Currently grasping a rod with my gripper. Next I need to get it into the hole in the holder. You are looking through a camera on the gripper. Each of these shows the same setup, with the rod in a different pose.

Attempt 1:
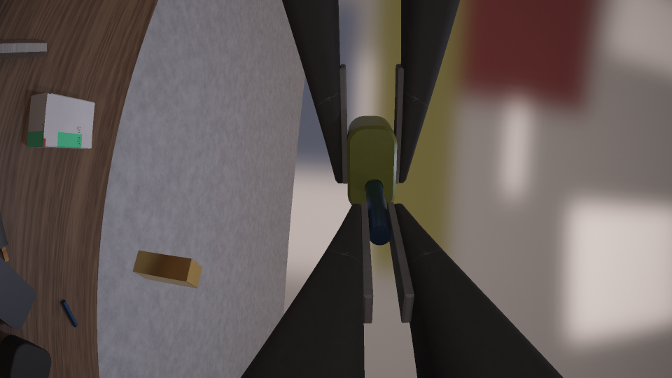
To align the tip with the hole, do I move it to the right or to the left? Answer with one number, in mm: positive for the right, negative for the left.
0

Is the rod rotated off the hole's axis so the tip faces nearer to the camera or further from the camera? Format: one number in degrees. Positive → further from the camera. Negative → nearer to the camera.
0

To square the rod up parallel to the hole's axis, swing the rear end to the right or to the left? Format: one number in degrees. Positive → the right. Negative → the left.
0

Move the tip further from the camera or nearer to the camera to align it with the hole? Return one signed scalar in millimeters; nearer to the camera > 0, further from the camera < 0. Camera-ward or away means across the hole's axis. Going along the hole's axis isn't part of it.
0

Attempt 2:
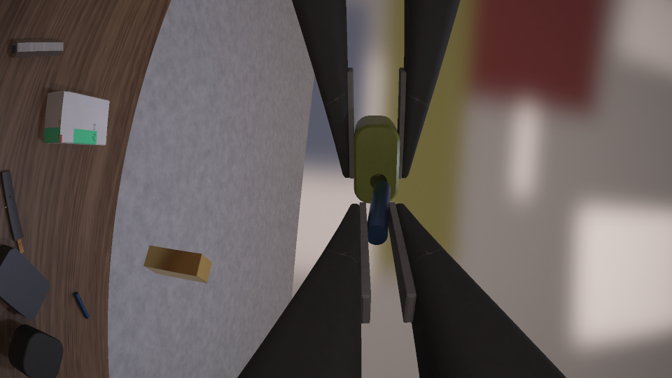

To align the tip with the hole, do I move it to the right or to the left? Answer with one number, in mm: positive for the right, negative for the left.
-1

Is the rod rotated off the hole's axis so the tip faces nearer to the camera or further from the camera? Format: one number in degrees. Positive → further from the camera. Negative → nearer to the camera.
+1

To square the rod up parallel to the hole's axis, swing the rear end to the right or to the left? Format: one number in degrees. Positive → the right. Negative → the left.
+5

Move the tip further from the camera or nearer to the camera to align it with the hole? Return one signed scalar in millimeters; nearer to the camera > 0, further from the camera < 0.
-1

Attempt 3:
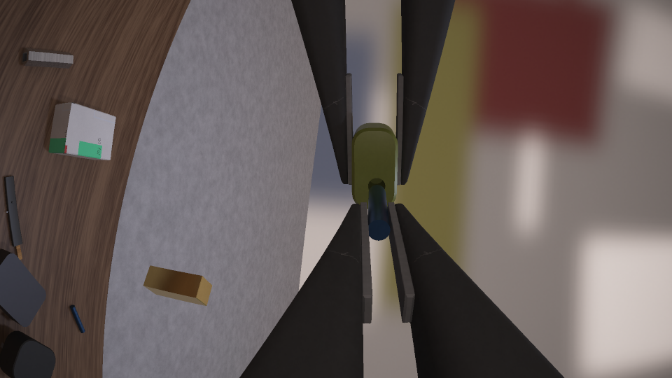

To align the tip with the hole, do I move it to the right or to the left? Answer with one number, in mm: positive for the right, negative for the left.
0

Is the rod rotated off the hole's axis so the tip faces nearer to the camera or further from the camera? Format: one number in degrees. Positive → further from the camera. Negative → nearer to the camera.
0

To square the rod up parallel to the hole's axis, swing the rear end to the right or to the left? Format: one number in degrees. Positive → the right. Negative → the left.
0

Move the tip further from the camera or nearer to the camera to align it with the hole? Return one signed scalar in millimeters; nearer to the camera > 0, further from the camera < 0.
0

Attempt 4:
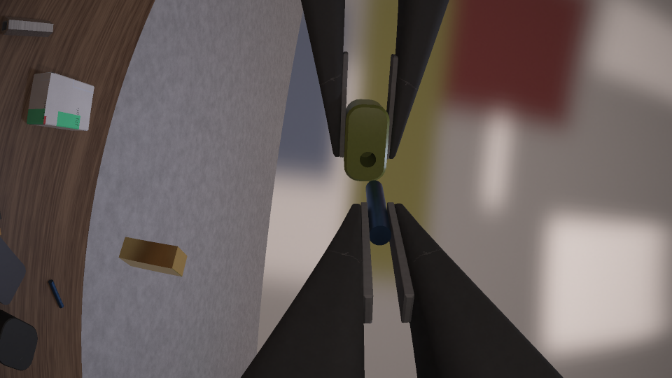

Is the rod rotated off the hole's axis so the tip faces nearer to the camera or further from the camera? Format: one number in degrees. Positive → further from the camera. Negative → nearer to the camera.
0

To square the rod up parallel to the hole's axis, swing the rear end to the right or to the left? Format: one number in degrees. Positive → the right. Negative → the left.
+3

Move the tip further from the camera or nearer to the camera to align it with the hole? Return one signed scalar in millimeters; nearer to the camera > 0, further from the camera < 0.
+4

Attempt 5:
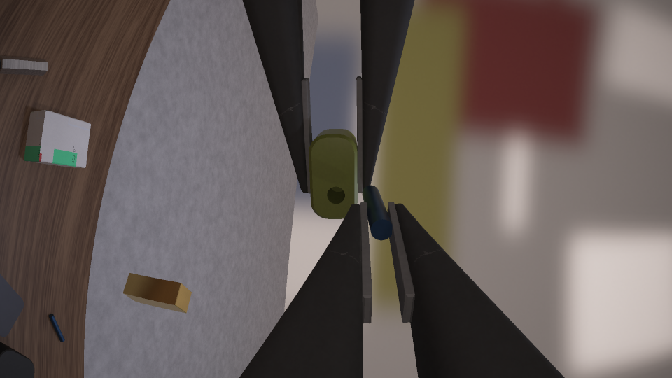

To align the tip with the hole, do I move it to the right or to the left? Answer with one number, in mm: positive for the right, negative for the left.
-11

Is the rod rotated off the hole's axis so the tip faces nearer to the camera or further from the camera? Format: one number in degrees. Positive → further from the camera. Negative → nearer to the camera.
0

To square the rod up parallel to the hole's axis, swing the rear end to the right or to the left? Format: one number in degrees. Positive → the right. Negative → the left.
-3

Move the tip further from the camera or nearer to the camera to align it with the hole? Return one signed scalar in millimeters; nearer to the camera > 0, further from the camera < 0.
-2

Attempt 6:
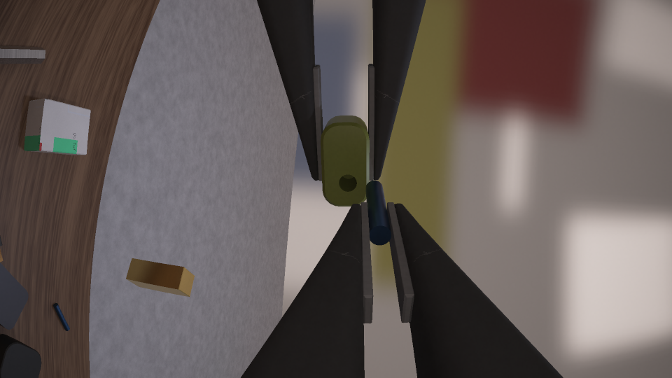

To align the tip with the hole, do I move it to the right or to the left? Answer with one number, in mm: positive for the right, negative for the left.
-8

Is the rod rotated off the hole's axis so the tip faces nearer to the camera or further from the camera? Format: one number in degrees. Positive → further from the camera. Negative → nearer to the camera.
-3

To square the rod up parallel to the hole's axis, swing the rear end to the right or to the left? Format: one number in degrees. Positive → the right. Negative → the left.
+1

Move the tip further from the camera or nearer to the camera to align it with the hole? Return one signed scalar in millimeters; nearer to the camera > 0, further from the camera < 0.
+1

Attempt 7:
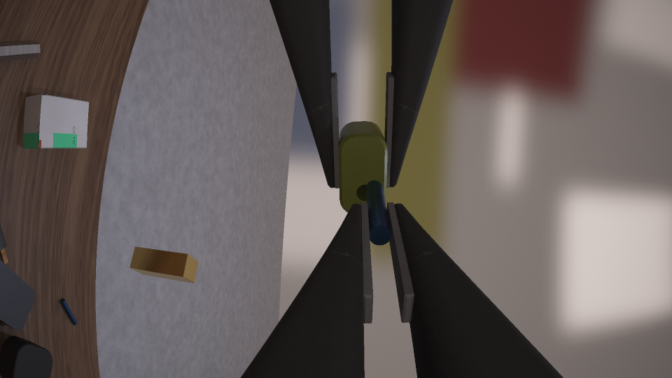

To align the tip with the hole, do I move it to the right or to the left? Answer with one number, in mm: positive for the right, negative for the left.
-3

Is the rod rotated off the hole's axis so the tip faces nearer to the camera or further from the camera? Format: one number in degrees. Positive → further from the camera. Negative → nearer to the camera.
+2

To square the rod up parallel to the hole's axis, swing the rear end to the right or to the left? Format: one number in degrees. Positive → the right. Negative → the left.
+1

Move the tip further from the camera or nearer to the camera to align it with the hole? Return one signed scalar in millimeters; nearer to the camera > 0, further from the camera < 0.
-3
